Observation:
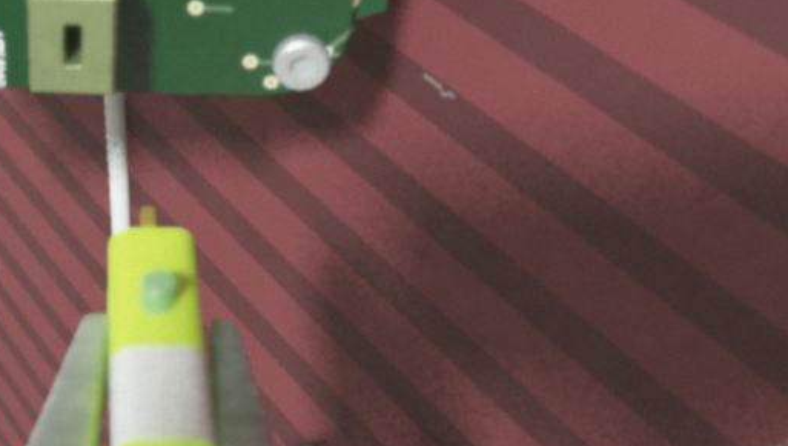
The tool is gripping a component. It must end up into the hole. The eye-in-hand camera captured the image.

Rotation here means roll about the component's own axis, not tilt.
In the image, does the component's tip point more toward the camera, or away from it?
Away
